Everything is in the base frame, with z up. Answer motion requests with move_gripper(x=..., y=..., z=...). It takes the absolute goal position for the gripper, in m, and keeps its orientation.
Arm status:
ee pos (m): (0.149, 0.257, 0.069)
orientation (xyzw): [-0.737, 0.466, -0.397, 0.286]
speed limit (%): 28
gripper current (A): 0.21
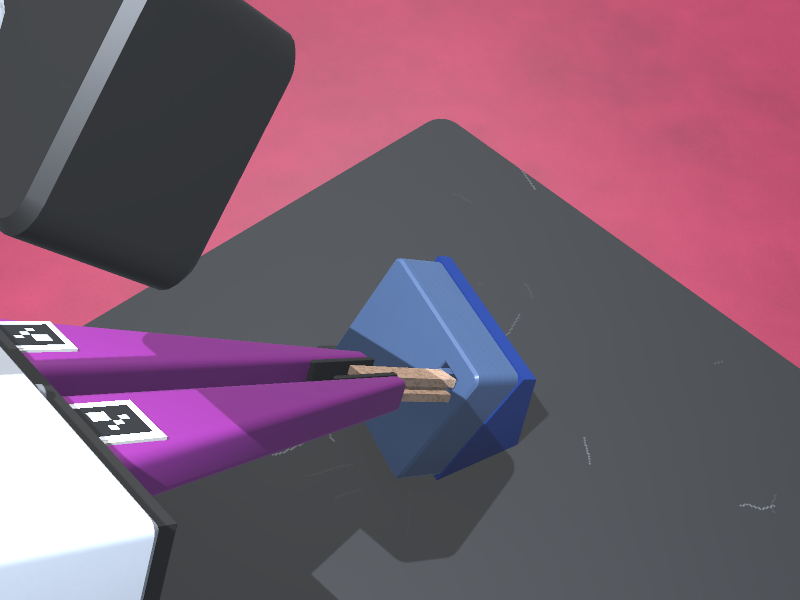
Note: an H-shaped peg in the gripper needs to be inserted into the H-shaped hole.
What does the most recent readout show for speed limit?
28%
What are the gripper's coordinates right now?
(0.149, 0.257, 0.069)
